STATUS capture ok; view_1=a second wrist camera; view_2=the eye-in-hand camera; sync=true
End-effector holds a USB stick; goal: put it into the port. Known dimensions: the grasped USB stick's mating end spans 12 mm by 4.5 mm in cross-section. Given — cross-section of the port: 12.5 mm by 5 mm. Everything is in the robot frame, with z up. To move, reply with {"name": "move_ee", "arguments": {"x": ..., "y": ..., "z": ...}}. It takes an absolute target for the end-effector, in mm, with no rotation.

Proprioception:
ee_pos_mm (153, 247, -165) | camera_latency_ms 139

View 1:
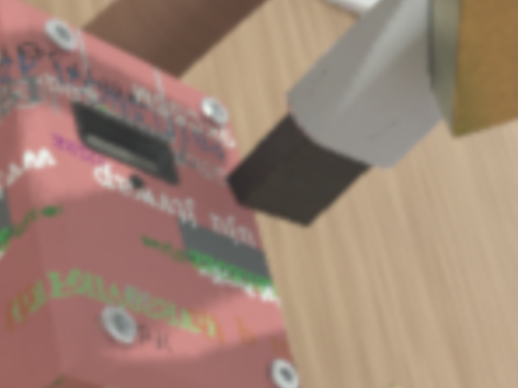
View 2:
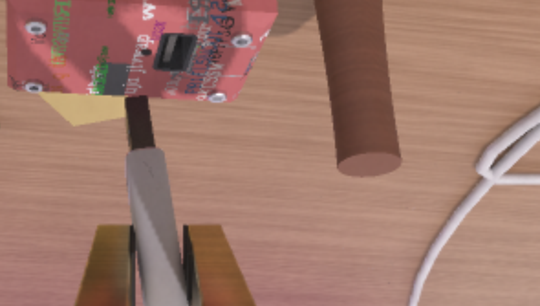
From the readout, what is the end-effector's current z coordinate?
-165 mm
